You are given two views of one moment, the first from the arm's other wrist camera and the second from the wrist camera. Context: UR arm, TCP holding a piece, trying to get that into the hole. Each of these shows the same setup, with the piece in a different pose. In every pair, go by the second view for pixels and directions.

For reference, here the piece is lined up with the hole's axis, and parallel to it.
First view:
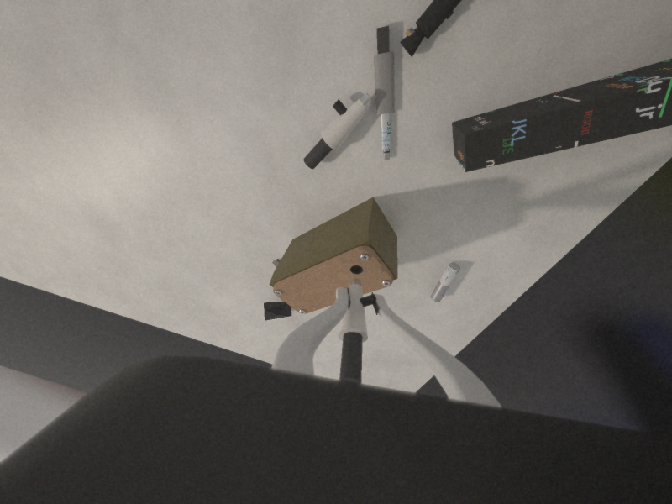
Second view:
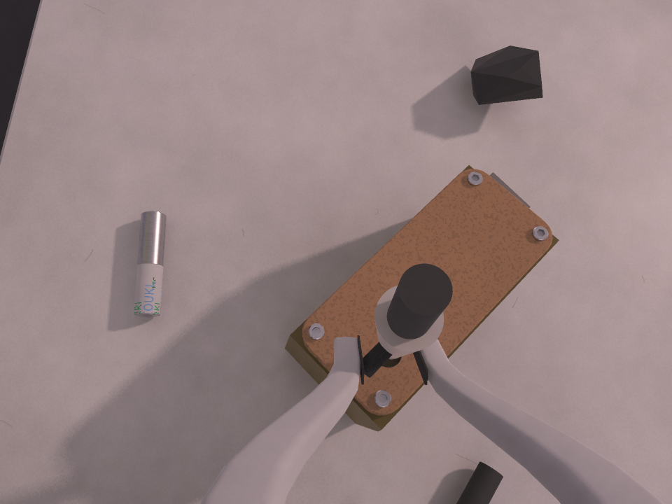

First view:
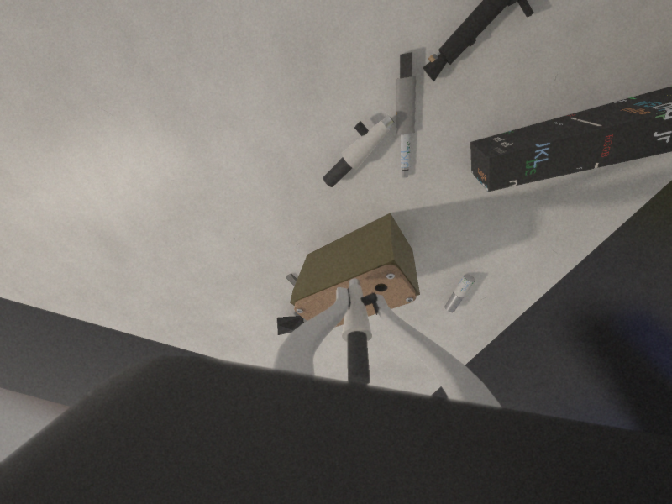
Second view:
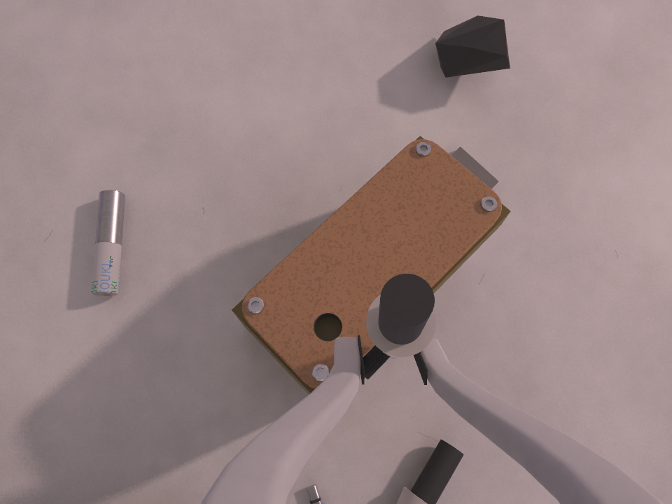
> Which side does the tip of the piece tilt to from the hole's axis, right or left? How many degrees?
2 degrees right

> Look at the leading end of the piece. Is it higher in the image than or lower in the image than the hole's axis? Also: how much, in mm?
7 mm lower

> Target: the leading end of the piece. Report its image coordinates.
[394, 345]

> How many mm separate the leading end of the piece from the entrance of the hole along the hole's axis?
5 mm

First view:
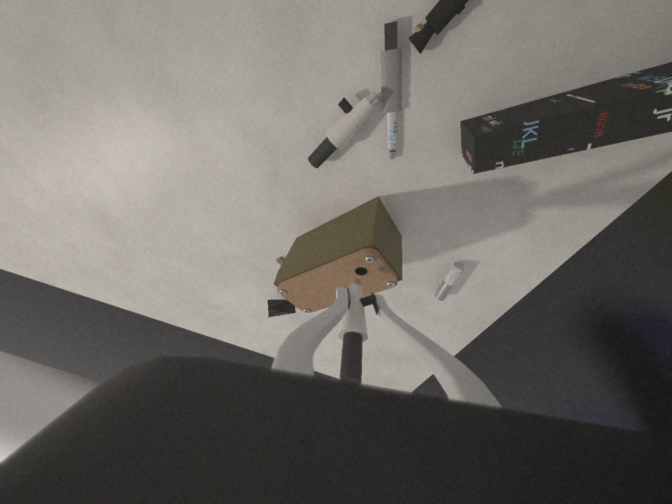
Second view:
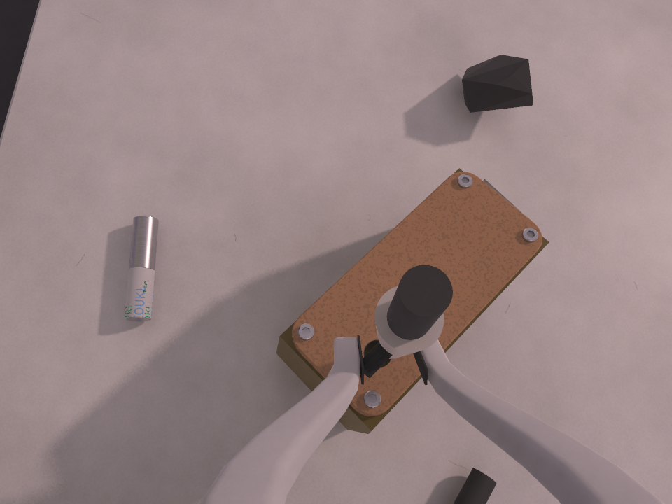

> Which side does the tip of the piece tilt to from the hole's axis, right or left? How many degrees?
0 degrees

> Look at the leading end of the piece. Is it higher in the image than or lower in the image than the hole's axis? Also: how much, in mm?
0 mm

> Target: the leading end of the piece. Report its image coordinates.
[391, 346]

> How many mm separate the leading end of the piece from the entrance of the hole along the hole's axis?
10 mm

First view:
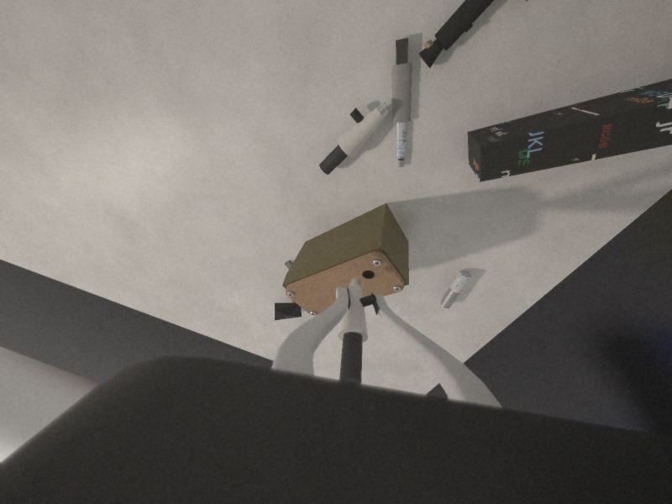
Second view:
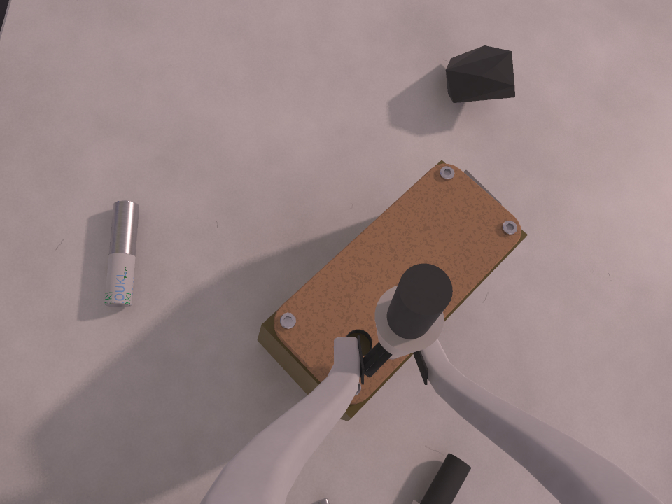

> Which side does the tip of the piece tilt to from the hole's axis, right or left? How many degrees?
2 degrees right

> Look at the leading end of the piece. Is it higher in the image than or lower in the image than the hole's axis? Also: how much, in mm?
3 mm lower

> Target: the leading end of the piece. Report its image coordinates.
[391, 347]

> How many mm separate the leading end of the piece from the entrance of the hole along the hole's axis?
12 mm

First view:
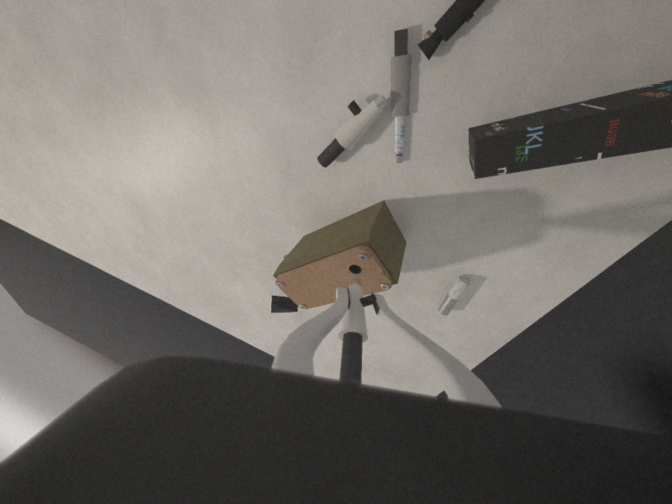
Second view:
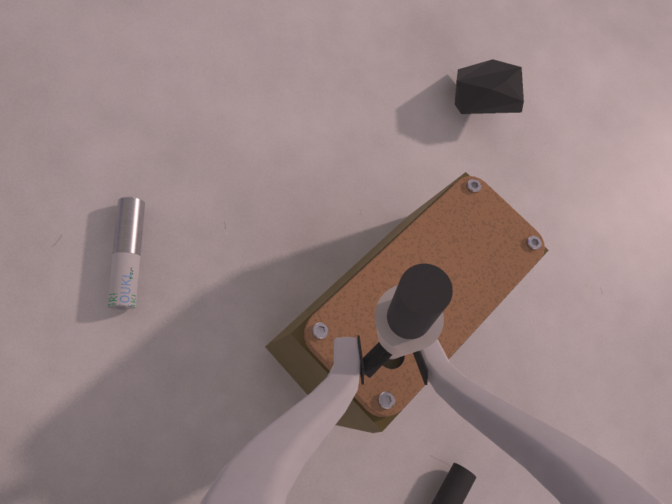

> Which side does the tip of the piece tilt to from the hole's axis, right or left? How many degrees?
9 degrees right

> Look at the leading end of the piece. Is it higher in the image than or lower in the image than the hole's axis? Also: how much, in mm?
1 mm higher

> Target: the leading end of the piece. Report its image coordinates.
[391, 347]

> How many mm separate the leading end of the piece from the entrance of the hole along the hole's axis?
10 mm
